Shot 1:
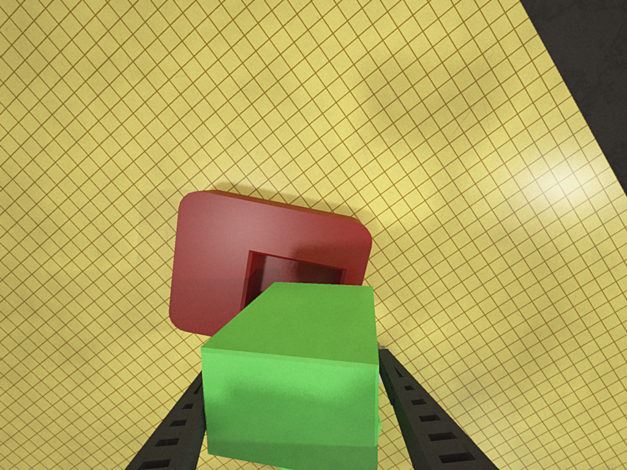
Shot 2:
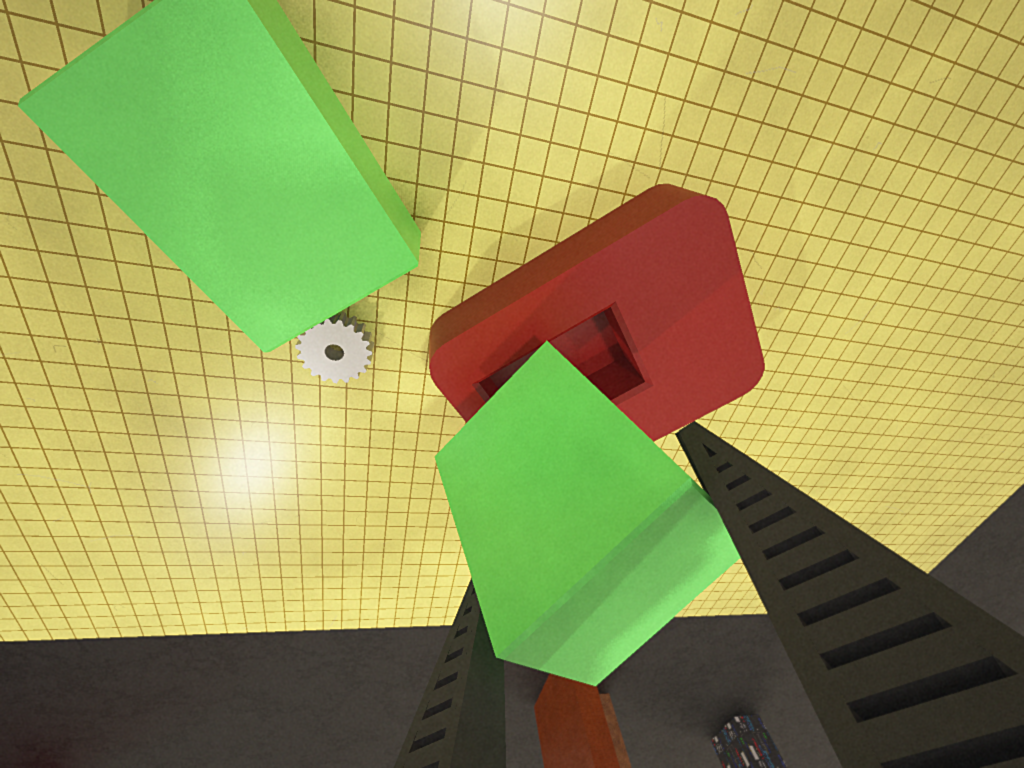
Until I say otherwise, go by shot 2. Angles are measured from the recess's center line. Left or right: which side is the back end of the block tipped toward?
Right
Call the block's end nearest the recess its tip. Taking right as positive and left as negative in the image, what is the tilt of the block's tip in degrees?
-11°
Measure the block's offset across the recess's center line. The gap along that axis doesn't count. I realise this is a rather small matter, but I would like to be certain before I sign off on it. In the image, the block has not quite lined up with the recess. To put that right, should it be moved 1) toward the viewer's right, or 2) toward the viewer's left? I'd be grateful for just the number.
1
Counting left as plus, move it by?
-19.8 mm
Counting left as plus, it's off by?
19.8 mm
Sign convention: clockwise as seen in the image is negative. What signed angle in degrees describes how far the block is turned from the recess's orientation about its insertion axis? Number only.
13
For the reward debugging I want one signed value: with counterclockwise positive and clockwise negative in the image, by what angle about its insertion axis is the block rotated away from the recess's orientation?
13°
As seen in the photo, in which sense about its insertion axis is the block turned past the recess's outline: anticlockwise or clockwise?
anticlockwise
